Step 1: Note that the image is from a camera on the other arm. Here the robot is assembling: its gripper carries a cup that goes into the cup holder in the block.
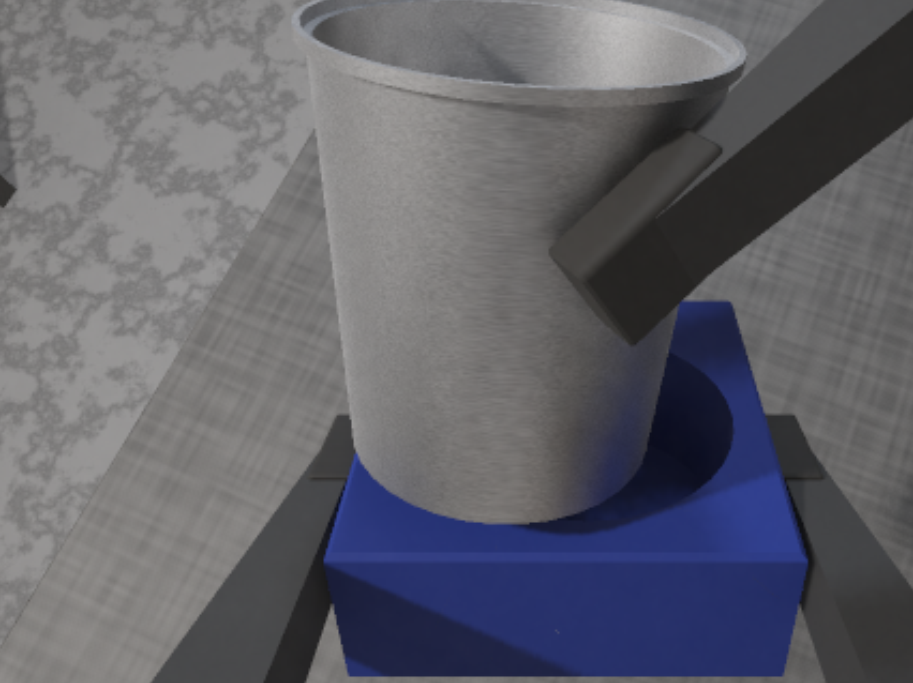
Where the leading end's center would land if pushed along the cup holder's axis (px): [503, 452]
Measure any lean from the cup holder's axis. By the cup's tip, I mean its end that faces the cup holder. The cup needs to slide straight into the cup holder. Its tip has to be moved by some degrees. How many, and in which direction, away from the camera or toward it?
3 degrees, away from the camera.
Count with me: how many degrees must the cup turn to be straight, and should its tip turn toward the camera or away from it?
3 degrees, away from the camera.
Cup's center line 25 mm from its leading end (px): [508, 303]
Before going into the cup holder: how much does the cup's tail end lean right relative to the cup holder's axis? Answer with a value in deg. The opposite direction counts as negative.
5
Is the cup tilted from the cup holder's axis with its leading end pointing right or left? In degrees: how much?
Left, 5°
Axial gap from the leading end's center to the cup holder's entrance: 0.7 cm
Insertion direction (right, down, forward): [0.00, 0.83, 0.56]
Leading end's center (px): [501, 424]
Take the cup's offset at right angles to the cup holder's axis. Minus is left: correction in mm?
16 mm
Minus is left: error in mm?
-16 mm
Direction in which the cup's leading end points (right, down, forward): [-0.08, 0.85, 0.51]
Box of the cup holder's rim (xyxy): [438, 335, 733, 519]
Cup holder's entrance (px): [585, 415]
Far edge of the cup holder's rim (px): [579, 335]
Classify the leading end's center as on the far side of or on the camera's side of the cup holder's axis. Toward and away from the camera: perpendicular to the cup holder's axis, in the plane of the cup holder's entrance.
Camera's side
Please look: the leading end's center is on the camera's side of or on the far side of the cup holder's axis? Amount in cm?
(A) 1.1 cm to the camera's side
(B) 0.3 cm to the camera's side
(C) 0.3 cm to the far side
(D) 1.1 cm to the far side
A
